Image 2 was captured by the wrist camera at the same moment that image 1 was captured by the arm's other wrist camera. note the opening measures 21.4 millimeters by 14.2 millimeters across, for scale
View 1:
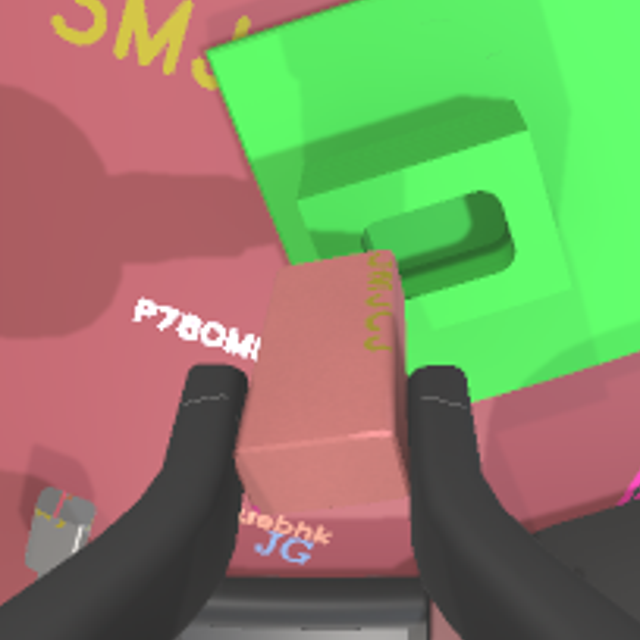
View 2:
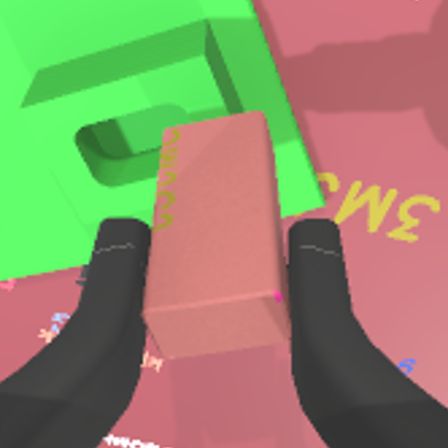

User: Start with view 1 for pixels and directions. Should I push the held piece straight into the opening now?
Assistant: No. Roll the held piece 6.1 degrees counterclockwise, as seen from its tail end. Shift the held piece 14.5 mm right and 3.6 mm closer to the camera. Then slide it straight in.

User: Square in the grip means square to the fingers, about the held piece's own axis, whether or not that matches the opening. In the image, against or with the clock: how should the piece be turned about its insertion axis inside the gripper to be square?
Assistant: with the clock

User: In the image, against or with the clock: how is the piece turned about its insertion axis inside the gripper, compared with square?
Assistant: against the clock
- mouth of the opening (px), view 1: (439, 247)
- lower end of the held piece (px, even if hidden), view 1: (340, 286)
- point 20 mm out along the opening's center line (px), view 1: (449, 319)
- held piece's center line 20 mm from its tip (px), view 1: (332, 365)
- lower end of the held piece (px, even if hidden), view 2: (219, 142)
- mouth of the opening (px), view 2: (138, 147)
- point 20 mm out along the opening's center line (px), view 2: (124, 220)
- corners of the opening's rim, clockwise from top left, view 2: (67, 130), (180, 98), (209, 162), (100, 191)
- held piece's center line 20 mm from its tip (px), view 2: (218, 219)
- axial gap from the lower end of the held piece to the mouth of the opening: 4.4 mm
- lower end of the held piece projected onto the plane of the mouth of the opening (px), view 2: (219, 127)
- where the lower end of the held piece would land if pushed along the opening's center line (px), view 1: (342, 272)

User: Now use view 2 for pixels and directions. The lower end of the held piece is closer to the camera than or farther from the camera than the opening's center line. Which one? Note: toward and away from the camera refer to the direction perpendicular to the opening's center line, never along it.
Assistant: closer

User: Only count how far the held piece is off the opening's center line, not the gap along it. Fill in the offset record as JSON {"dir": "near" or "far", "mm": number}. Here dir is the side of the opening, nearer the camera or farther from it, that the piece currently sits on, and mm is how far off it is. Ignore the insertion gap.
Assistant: {"dir": "near", "mm": 6.2}

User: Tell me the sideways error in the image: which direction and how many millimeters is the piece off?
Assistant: Right, 13.6 mm

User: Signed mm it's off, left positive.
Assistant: -13.6 mm
